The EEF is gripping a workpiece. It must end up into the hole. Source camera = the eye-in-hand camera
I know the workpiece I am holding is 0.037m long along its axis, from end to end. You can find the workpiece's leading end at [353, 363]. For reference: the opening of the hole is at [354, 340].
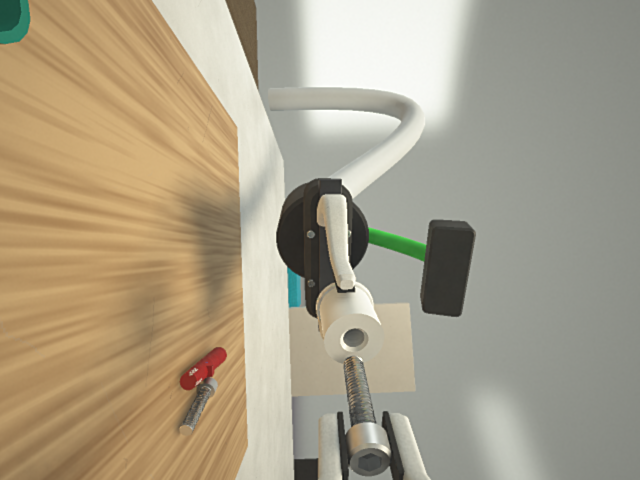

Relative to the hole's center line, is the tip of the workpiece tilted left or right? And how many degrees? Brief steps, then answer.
Tip at [353, 363]
30 mm back along its center line: [365, 436]
If it were straight, that would be at [371, 436]
The difference has a component of 6.2 px left
At about 3.42 px/mm, that's 6.2 / 3.42 = 1.8 mm
Its rear end leans asin(1.8 / 30) = 3° that way, so its tip points right
Answer: 3 degrees right
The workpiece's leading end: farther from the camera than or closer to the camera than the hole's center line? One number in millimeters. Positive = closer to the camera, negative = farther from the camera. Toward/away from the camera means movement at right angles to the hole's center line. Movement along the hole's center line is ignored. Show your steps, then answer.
Tip at [353, 363], hole at [354, 340]
Gap along the axis ≈ 0.4 mm
Pushed straight in, it lands at [352, 362]
Its miss has a component of 21.5 px farther from the camera
Scale that way ≈ 2.13 px/mm
Offset = 21.5 / 2.13 = 10.1 mm
Answer: -10.1
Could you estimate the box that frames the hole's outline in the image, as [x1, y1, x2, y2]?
[343, 330, 365, 349]
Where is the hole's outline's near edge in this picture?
[352, 331]
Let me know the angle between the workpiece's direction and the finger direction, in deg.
0
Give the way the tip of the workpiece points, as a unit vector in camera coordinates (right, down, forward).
[-0.01, -0.31, 0.95]
